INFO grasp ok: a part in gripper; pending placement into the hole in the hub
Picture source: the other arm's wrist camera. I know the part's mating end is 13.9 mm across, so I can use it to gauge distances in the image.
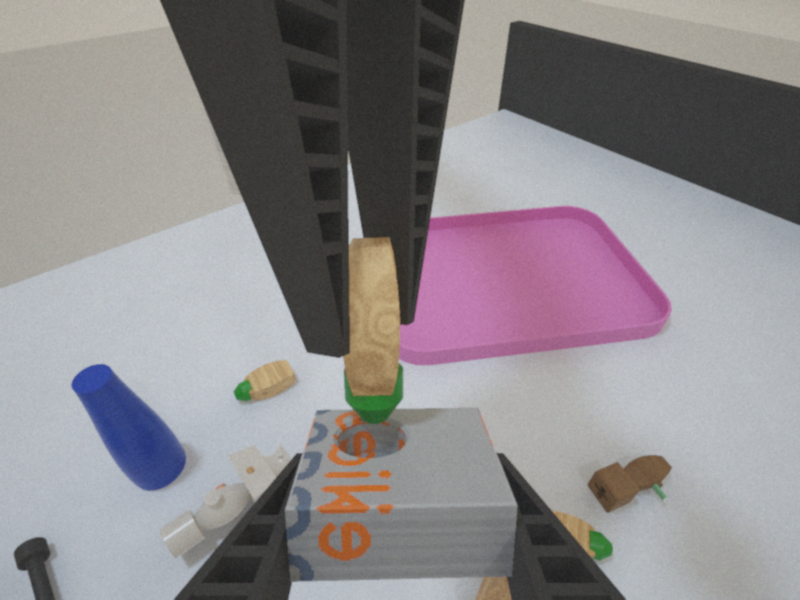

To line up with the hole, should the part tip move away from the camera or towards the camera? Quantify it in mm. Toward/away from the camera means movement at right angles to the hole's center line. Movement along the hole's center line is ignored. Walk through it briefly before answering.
Tip at (374, 417), hole at (371, 435)
Gap along the axis ≈ 1.0 mm
Pushed straight in, it lands at (374, 420)
Its miss has a component of 15.0 px away from the camera
Scale that way ≈ 2.25 px/mm
Offset = 15.0 / 2.25 = 6.7 mm
=> Towards, 6.7 mm

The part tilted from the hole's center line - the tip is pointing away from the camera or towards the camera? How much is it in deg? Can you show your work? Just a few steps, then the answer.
If it were straight, the part would be seen about 61° from end-on
It's seen about 60° from end-on
Its rear end leans 61 - 60 = 1° towards the camera, so its tip points away from the camera
=> Away, 1°

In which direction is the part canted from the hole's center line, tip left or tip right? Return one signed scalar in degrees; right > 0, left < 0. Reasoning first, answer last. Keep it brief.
Tip at (374, 417)
30 mm back along its center line: (371, 296)
If it were straight, that would be at (372, 295)
The difference has a component of 1.3 px left
At about 4.51 px/mm, that's 1.3 / 4.51 = 0.3 mm
Its rear end leans asin(0.3 / 30) = 1° that way, so its tip points right
=> +1

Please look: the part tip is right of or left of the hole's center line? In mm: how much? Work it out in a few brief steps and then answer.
Tip at (374, 417), hole at (371, 435)
Gap along the axis ≈ 1.0 mm
Pushed straight in, it lands at (374, 420)
Its miss has a component of 3.4 px right
Scale that way ≈ 4.3 px/mm
Offset = 3.4 / 4.3 = 0.8 mm
=> Right, 0.8 mm
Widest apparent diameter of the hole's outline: 69 px
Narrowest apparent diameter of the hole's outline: 37 px
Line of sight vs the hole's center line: 59°
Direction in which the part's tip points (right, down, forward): [0.01, 0.96, 0.27]
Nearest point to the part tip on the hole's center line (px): (371, 431)
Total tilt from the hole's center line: 1°
